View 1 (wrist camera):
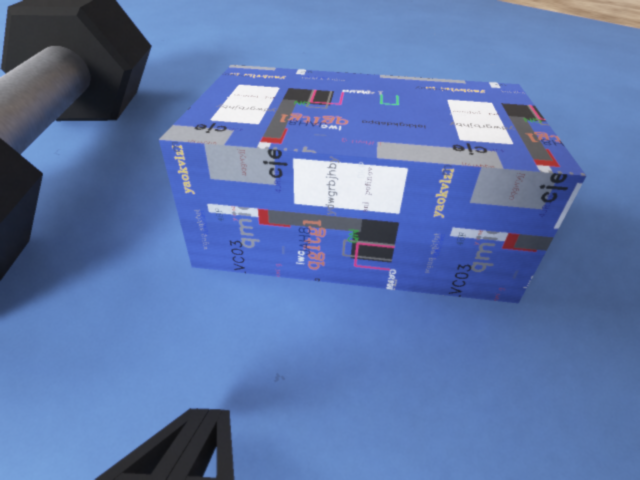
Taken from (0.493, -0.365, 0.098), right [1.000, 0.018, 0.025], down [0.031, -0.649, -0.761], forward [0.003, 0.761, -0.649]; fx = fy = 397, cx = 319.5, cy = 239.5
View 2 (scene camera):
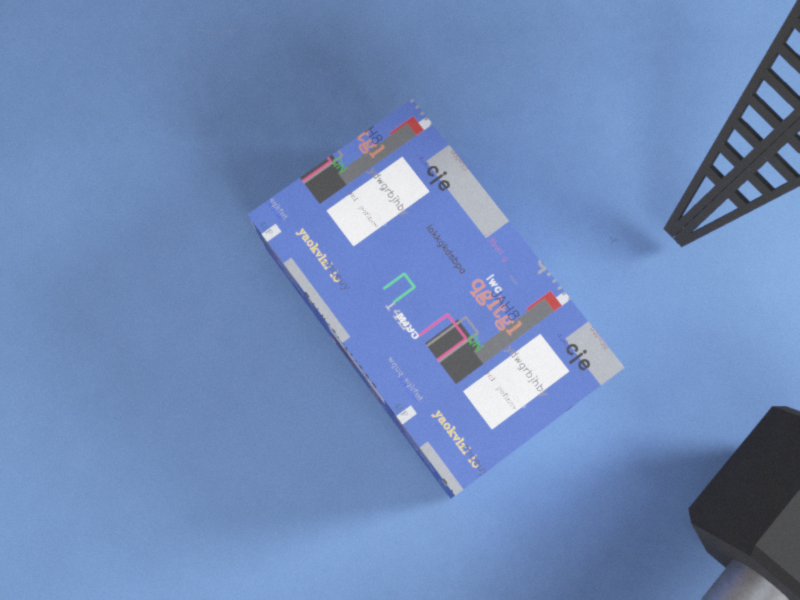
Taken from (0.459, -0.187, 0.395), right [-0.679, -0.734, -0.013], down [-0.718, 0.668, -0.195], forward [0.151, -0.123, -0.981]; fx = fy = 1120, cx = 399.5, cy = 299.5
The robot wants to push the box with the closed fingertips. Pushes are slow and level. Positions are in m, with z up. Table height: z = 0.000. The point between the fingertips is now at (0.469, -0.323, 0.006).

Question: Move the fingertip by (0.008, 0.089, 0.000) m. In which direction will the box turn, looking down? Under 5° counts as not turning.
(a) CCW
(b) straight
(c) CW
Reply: c

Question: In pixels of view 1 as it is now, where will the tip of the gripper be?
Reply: (278, 201)

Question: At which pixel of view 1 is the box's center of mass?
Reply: (361, 172)
